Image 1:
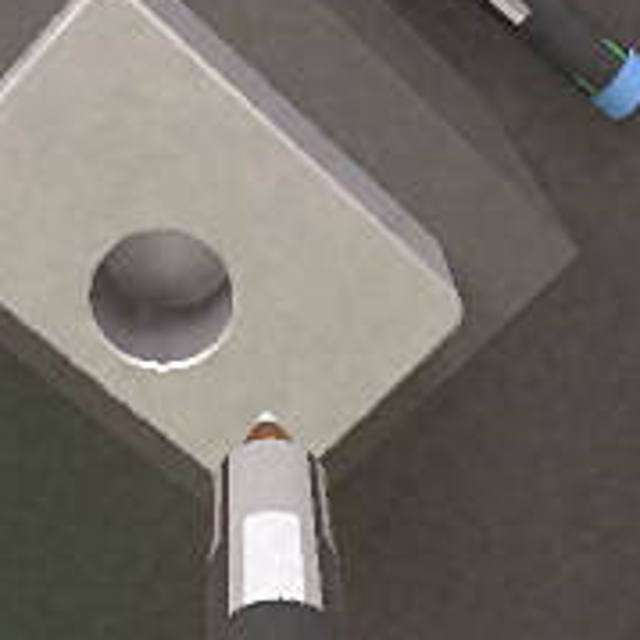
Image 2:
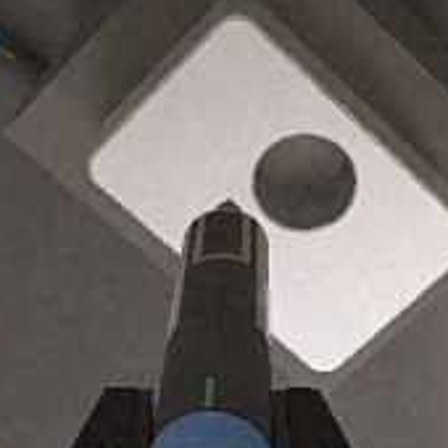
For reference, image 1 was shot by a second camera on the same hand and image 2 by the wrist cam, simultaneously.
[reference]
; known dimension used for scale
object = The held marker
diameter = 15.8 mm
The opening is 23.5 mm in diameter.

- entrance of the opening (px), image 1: [161, 300]
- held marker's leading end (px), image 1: [266, 417]
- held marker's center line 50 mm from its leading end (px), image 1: [274, 595]
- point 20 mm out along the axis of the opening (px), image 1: [155, 346]
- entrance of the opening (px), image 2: [304, 183]
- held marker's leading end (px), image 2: [228, 201]
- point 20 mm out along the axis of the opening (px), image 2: [307, 216]
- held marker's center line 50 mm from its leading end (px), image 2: [220, 315]
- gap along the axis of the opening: 30.2 mm
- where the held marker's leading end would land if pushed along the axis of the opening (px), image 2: [232, 152]
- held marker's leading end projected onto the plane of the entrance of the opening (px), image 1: [263, 340]
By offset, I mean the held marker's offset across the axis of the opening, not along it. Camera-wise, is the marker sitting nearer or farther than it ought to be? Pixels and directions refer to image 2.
nearer
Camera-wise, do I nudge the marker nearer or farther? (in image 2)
farther
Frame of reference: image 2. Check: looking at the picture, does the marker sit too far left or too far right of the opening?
Too far left
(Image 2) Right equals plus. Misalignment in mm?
-16.4 mm
